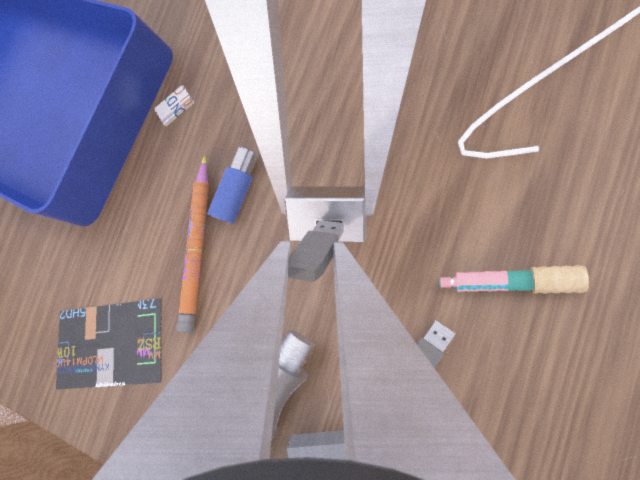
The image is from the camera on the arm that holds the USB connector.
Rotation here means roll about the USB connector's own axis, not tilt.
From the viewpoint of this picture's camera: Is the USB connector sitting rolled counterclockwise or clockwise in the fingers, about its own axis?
counterclockwise
